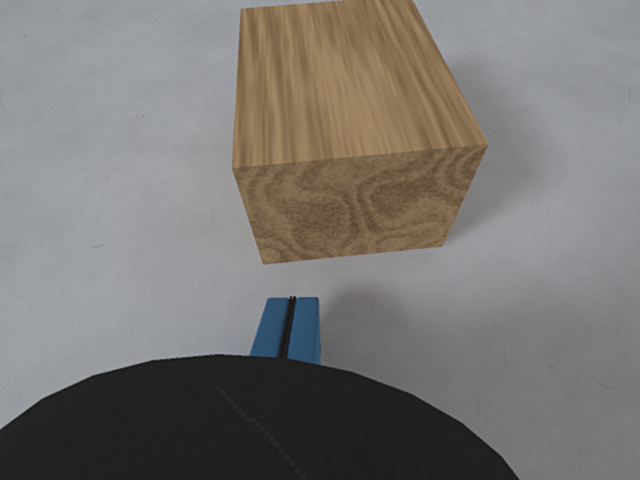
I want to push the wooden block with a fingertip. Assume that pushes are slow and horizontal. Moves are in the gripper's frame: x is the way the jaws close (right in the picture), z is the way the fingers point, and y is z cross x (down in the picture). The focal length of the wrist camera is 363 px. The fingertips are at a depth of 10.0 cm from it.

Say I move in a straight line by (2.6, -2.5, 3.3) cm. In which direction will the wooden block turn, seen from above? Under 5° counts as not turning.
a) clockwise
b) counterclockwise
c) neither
b
